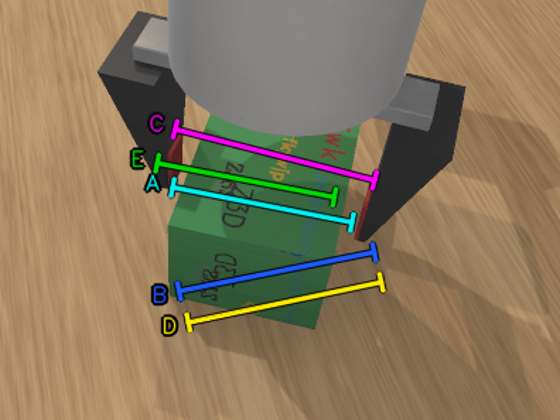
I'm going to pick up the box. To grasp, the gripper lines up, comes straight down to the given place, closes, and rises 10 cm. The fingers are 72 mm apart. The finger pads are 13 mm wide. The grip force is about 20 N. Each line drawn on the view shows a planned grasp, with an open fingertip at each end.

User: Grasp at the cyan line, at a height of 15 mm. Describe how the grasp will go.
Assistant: It's held firmly, and lifts cleanly.
